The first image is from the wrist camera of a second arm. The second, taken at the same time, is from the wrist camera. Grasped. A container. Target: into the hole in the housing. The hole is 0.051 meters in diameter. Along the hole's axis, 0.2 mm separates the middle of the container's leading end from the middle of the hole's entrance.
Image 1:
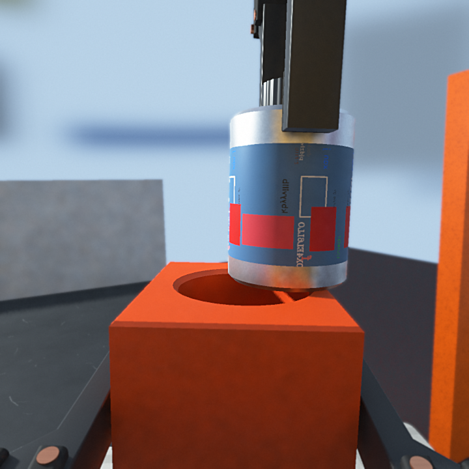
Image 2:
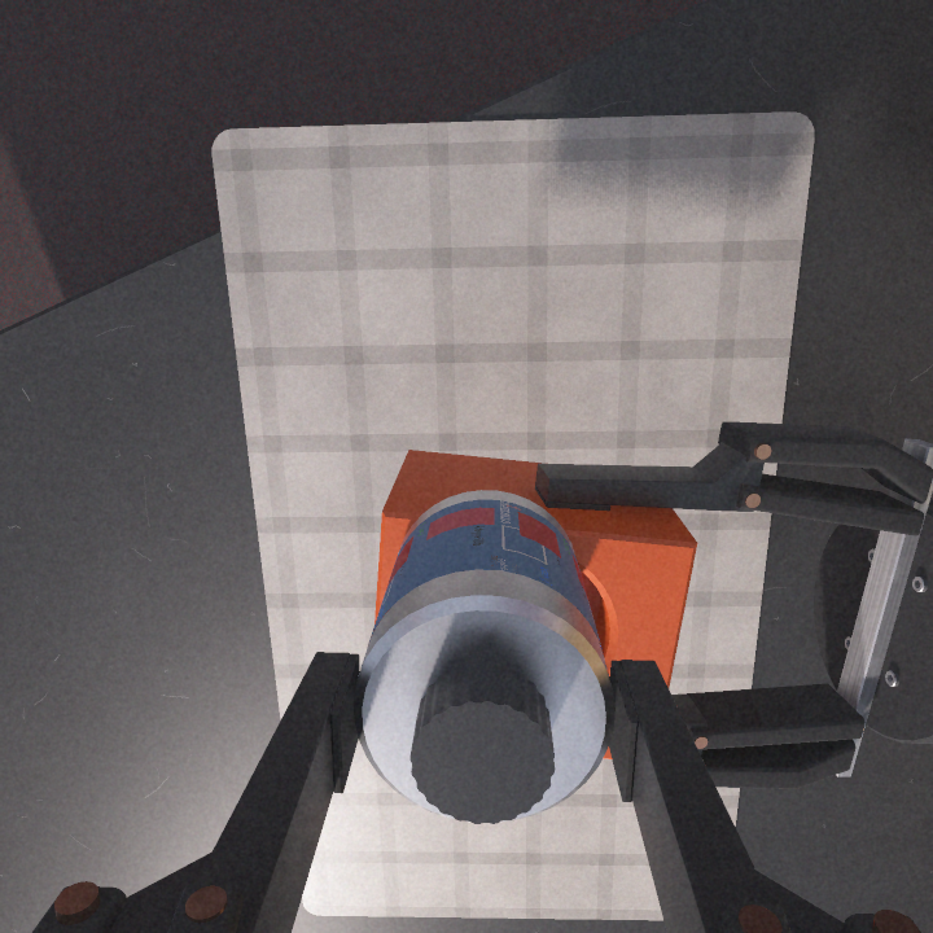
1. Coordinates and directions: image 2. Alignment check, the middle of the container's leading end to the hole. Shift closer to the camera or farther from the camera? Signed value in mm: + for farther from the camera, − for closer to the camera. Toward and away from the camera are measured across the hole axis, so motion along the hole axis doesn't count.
+19.4
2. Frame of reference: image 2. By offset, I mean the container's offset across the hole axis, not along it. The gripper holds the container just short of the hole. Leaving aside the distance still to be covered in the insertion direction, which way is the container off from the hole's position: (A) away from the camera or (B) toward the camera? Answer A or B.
B
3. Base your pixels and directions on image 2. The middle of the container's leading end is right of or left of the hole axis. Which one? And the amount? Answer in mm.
Left, 8.4 mm
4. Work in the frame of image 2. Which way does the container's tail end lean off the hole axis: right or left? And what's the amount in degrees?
0°
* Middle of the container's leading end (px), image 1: [285, 277]
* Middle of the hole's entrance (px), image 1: [243, 283]
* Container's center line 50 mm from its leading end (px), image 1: [290, 156]
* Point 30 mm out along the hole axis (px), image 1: [245, 207]
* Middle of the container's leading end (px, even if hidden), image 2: [486, 573]
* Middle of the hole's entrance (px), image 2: [519, 636]
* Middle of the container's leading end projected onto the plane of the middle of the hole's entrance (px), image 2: [486, 573]
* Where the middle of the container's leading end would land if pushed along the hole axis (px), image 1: [285, 277]
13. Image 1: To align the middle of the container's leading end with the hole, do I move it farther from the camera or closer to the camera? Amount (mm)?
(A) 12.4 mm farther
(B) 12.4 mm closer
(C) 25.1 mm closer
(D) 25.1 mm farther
B
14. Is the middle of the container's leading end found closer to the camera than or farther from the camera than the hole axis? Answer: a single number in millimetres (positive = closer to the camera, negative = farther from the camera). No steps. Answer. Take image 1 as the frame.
-12.4
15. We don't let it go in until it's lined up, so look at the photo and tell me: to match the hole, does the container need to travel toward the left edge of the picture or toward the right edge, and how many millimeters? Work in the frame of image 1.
Toward the left edge, 17.2 mm
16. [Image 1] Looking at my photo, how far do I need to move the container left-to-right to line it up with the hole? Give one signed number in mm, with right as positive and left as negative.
-17.2 mm
